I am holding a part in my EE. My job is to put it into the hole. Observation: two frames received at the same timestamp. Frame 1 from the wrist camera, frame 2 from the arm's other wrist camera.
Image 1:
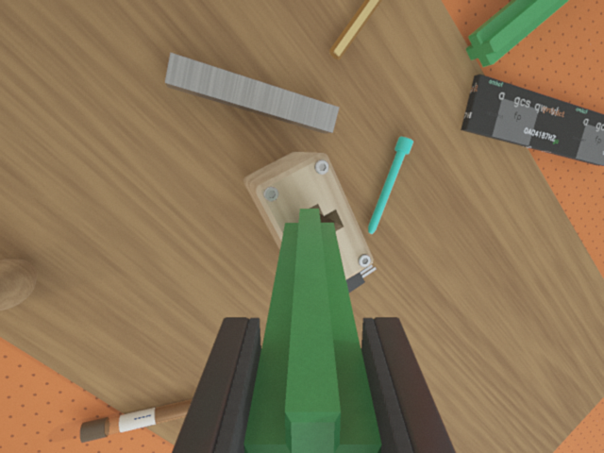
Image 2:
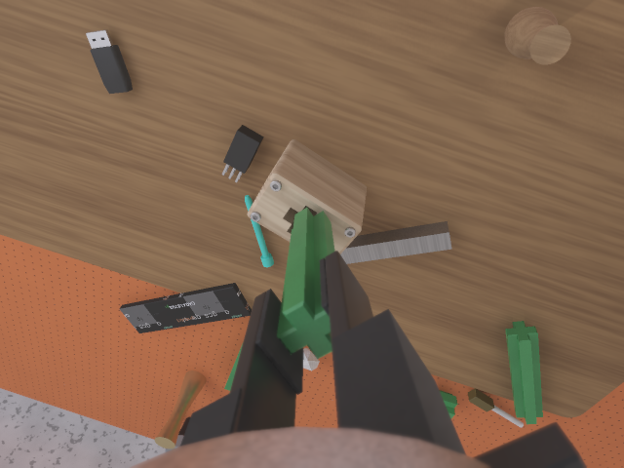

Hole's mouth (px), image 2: [302, 223]
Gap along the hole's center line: 0.6 cm
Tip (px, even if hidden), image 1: [309, 230]
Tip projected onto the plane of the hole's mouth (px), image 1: [305, 228]
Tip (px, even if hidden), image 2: [311, 225]
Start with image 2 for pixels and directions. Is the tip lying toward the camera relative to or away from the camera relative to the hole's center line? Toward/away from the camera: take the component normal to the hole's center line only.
Toward
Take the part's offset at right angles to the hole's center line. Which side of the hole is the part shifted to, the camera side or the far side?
The camera side, 4 mm.
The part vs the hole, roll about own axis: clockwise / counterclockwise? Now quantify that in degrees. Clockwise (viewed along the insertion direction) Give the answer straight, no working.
Clockwise, 25°
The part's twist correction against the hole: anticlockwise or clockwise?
The twist correction is anticlockwise.
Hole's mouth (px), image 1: [319, 229]
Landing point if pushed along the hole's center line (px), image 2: [312, 220]
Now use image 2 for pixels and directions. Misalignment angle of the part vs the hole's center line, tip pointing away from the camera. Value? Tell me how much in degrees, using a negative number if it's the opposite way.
17
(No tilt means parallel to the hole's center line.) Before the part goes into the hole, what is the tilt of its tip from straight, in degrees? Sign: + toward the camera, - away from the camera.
-17°
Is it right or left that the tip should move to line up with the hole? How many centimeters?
Left, 0.5 cm
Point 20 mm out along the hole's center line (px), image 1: [334, 240]
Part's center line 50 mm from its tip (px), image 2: [311, 260]
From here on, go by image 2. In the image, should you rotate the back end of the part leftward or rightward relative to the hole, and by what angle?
Leftward, 5°
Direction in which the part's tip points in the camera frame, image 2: [0.00, -0.35, 0.94]
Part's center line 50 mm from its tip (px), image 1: [310, 285]
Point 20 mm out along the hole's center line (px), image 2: [296, 242]
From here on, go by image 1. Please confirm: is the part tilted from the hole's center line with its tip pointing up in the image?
Yes
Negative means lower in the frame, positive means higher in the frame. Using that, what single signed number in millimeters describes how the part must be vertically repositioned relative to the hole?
-1 mm
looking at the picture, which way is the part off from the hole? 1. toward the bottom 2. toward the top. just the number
2
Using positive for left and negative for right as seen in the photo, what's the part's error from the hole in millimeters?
+6 mm
